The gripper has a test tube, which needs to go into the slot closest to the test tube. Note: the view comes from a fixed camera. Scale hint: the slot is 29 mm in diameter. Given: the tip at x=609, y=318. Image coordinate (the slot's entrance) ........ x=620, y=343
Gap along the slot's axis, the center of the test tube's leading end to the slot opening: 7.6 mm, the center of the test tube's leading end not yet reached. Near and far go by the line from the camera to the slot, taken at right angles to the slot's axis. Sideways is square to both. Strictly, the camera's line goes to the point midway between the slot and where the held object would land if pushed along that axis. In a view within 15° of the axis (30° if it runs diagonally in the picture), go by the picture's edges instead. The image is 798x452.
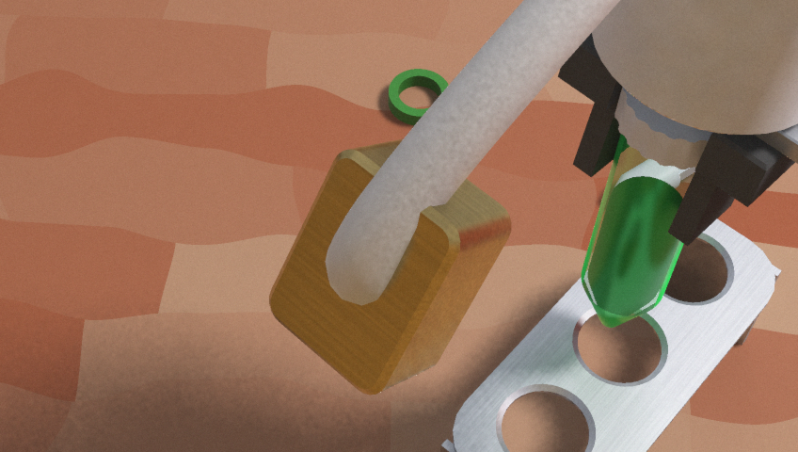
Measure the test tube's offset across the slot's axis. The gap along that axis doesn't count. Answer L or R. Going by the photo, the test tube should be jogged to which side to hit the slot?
R

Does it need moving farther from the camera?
No.
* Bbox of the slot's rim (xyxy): [578, 307, 662, 381]
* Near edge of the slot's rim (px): x=608, y=378
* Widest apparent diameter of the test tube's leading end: 20 px
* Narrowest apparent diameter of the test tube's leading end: 17 px
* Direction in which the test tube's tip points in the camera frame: [-0.04, 0.57, 0.82]
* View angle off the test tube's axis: 33 deg
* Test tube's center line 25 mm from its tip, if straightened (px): x=623, y=279
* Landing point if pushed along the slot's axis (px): x=606, y=330
